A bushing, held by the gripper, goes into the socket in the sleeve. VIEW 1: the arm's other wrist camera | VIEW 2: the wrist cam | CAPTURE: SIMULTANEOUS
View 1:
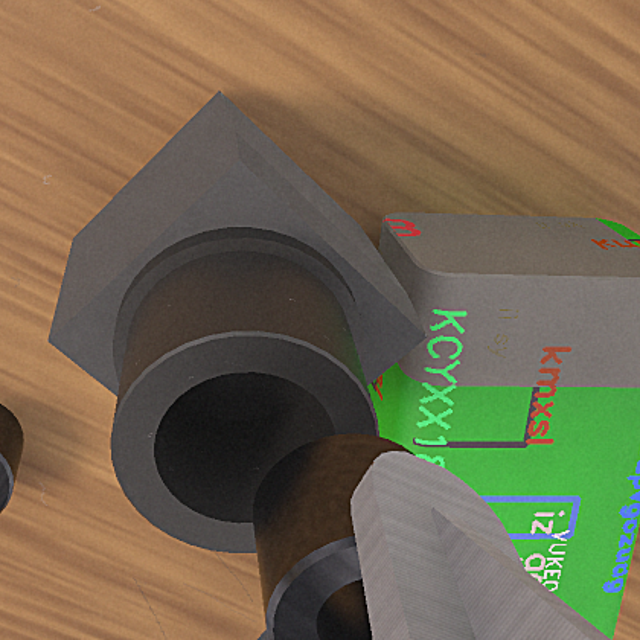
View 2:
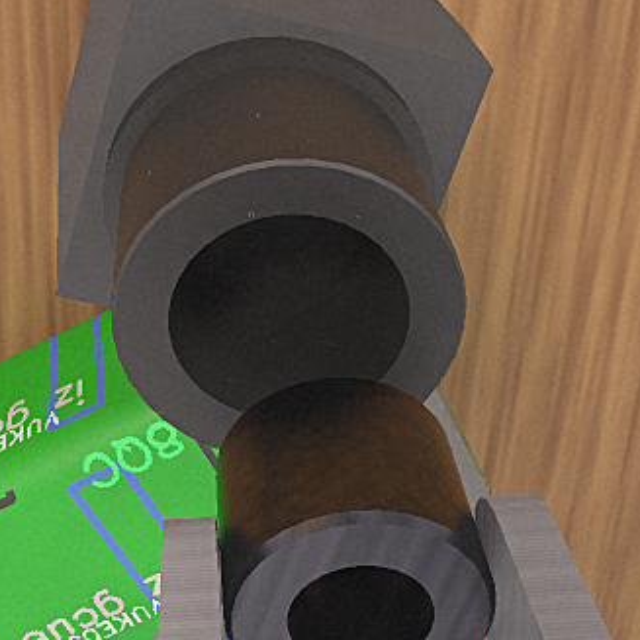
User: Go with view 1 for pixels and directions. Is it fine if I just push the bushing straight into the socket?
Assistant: Not yet. Swing the bushing's tail end 2° left, pivoting on its leading end. Move the bushing 10.7 mm left and 3.9 mm toward the camera. Then slide it straight in.
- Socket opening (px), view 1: (245, 450)
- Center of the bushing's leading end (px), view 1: (344, 508)
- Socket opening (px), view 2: (289, 320)
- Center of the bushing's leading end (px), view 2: (333, 470)
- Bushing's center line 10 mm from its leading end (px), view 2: (350, 564)
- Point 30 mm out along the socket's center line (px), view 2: (334, 587)
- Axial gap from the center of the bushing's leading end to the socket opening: 7.6 mm
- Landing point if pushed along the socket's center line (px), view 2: (322, 413)
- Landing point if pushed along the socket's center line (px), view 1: (334, 464)
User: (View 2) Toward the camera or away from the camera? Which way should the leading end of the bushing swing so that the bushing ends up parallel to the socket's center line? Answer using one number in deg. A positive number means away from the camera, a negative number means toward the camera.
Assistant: 3
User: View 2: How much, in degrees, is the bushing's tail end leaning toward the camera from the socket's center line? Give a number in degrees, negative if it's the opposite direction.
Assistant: -3
